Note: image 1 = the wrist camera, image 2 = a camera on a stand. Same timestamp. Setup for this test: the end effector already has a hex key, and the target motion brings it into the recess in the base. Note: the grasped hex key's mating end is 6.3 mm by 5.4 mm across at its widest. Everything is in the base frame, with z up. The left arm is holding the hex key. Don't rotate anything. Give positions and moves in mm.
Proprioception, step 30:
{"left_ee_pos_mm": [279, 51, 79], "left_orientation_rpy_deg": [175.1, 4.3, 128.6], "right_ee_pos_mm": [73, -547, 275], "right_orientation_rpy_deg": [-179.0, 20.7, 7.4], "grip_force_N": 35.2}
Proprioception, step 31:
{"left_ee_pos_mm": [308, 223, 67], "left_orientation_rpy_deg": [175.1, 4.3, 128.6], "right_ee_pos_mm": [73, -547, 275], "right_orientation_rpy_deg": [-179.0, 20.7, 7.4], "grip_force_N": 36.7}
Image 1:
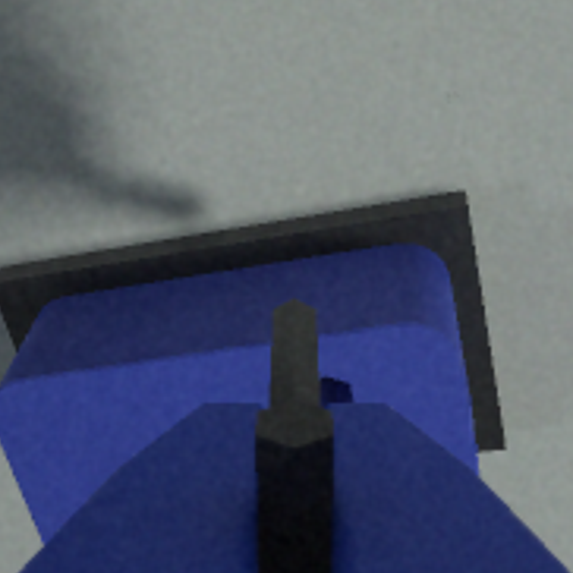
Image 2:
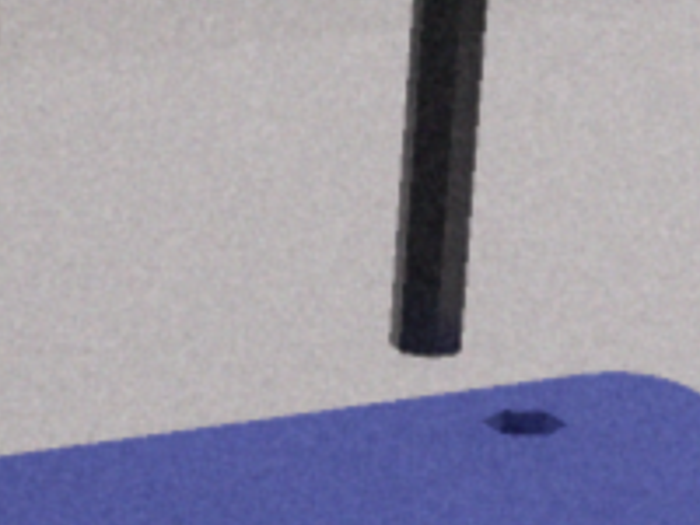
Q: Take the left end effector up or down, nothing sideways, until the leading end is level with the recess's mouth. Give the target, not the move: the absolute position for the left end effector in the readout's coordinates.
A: [308, 223, 65]
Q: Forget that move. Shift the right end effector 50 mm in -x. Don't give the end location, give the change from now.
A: [-50, 0, 0]
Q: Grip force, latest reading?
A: 36.7 N
